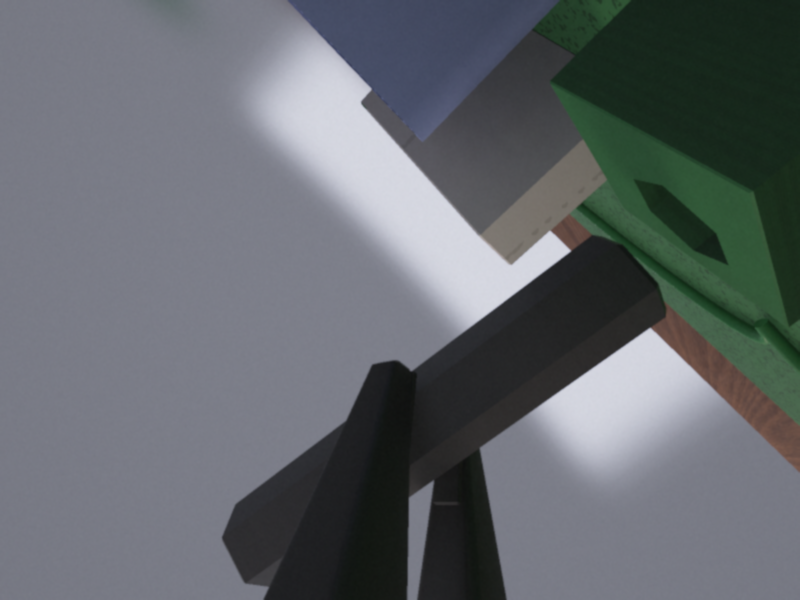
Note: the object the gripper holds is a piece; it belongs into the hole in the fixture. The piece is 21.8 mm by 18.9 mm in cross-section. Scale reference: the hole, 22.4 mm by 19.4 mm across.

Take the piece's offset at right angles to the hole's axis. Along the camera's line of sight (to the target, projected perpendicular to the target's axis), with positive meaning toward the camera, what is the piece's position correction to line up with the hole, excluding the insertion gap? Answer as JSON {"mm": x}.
{"mm": 10.2}

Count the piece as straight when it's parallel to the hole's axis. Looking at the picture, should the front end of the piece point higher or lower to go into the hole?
higher

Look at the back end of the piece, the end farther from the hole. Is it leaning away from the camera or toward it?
Toward it

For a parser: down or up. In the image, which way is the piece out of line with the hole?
down

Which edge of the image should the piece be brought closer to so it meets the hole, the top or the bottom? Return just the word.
top

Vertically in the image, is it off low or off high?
Low
